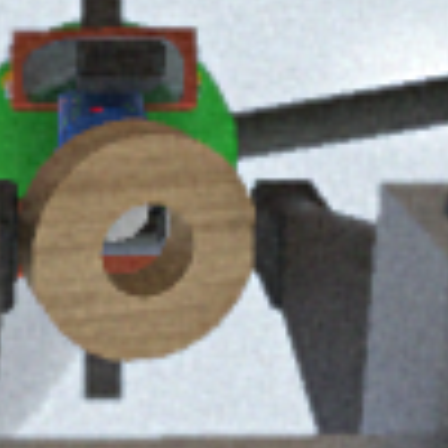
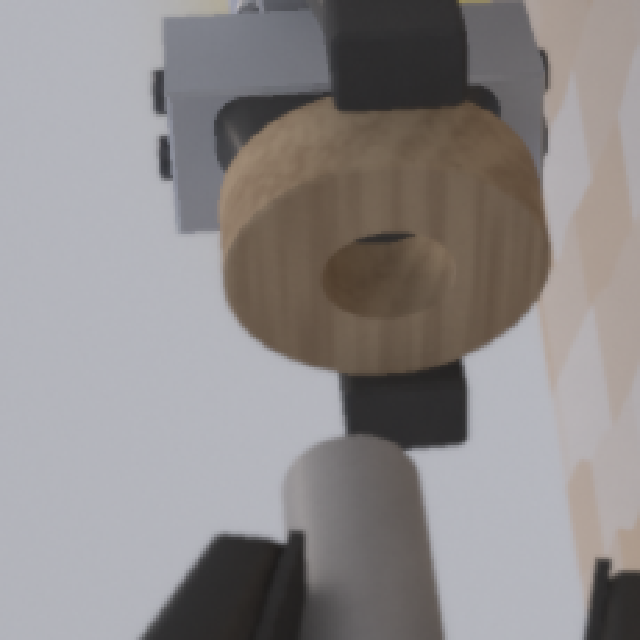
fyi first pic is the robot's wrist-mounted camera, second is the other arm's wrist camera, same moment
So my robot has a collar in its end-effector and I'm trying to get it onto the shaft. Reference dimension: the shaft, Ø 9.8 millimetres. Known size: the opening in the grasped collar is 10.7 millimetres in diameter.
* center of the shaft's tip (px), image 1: (113, 207)
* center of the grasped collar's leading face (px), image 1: (125, 229)
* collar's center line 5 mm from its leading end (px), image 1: (139, 242)
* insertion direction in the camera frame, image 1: [-0.02, -0.30, 0.95]
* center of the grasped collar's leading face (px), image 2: (389, 276)
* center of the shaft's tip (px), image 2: (351, 489)
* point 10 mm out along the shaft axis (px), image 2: (341, 402)
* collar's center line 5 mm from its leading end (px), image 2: (383, 229)
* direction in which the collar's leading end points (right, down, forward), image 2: [0.15, 0.76, -0.64]
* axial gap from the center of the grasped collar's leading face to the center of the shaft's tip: 25.4 mm
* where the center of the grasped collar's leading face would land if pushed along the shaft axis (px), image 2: (421, 479)
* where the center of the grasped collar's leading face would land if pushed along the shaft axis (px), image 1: (116, 172)

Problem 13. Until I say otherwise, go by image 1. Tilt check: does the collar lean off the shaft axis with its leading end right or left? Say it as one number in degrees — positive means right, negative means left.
-16

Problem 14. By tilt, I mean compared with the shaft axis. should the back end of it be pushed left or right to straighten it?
left

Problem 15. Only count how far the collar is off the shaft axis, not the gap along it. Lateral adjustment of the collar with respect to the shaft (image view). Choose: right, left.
Left

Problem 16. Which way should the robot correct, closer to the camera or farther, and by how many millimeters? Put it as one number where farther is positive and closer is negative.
+4.8 mm

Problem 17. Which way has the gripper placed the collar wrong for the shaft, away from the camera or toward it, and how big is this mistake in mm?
Toward the camera, 4.8 mm.
